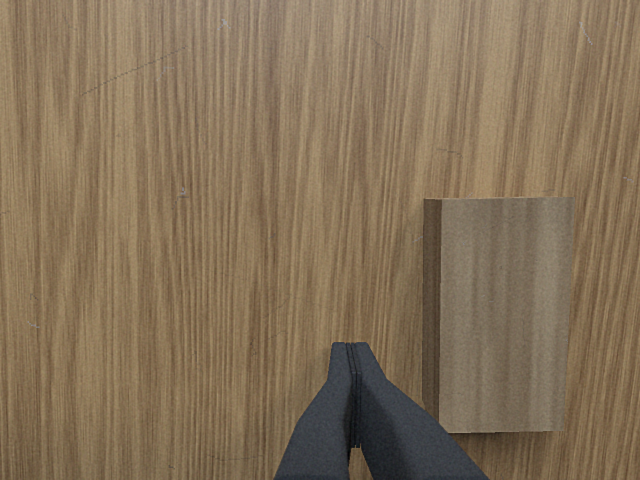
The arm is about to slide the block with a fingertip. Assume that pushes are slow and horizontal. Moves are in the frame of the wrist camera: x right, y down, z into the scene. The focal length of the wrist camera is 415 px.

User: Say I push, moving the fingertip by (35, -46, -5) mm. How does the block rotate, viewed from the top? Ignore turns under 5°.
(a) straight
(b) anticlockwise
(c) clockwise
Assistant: c
